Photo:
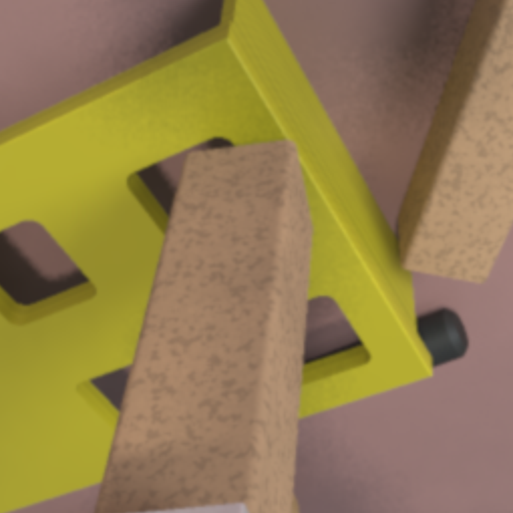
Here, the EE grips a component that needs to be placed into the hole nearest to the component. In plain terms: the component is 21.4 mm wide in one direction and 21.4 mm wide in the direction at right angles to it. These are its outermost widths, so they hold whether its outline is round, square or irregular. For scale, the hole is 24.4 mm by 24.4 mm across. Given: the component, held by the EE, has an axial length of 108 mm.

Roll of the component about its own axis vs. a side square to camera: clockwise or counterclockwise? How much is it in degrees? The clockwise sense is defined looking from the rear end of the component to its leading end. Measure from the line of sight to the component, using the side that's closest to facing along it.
Counterclockwise, 20 deg
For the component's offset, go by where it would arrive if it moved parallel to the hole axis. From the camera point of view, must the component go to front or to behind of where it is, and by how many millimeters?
To behind, 9 mm
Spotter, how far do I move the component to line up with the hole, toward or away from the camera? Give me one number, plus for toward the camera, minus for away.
-9 mm
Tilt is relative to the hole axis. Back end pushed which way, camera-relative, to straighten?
Away from the camera.
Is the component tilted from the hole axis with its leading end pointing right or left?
Right
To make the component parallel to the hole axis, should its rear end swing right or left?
Right
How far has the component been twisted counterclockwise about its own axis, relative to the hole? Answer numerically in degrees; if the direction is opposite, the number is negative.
-17
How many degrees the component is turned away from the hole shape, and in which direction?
17° clockwise
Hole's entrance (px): [203, 200]
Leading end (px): [250, 194]
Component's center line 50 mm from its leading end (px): [222, 369]
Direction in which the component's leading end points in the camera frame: [0.05, -0.67, 0.74]
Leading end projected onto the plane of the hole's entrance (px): [252, 169]
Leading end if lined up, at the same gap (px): [200, 225]
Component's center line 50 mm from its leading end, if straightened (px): [232, 383]
